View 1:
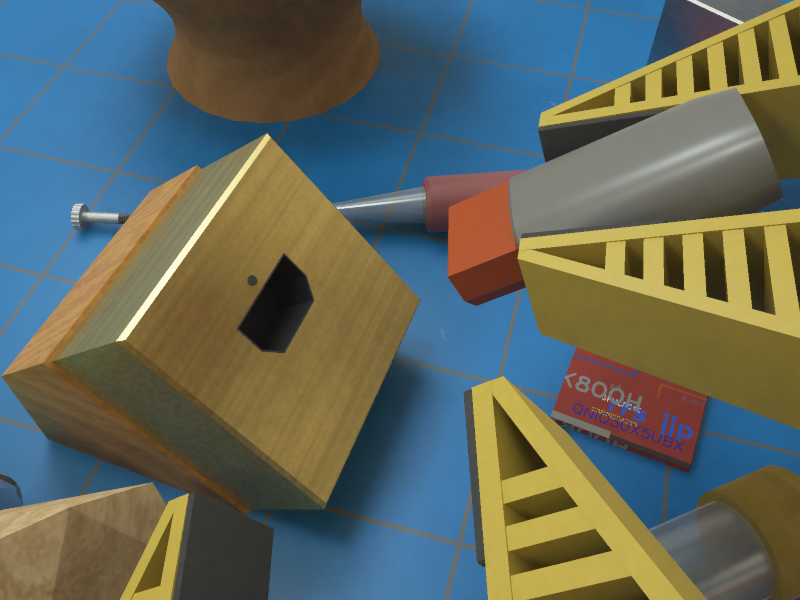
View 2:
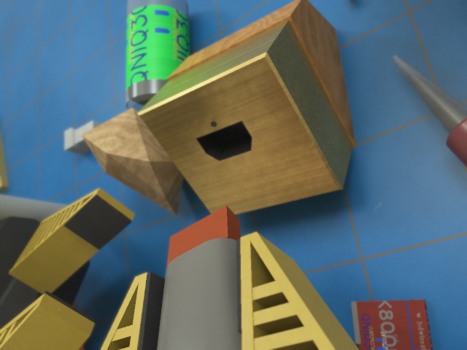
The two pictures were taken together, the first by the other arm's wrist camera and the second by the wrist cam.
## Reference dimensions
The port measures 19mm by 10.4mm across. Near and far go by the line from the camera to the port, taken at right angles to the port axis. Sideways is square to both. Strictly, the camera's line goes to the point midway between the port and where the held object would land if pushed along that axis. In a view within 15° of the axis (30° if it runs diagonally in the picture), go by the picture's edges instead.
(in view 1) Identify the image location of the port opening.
(280, 308)
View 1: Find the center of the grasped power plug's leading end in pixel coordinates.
(461, 261)
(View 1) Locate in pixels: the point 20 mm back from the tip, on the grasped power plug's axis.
(574, 215)
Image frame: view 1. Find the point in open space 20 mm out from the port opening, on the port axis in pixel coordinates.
(350, 288)
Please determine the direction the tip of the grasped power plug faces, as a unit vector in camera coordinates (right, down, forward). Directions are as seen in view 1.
[-0.86, 0.34, 0.37]
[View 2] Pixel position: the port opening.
(226, 143)
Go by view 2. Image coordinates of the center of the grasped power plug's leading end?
(208, 232)
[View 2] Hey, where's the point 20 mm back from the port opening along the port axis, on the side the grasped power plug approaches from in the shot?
(204, 179)
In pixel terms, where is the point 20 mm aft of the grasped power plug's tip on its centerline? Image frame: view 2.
(208, 291)
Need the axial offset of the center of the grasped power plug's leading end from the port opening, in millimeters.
38.3
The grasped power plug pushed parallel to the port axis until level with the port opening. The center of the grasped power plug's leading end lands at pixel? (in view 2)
(251, 151)
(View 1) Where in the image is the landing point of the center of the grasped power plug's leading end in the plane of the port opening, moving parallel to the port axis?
(315, 302)
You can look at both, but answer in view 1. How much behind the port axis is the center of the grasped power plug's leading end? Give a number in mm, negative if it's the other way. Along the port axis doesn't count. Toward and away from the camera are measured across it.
8.9
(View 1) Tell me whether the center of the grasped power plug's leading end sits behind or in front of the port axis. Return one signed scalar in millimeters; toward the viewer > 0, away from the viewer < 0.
-8.9
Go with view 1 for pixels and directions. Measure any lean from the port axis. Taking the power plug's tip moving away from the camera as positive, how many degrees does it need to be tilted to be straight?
21°
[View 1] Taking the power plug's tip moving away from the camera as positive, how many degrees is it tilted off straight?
-21°
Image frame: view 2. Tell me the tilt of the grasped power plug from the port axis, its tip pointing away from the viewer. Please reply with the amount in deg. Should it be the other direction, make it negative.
13
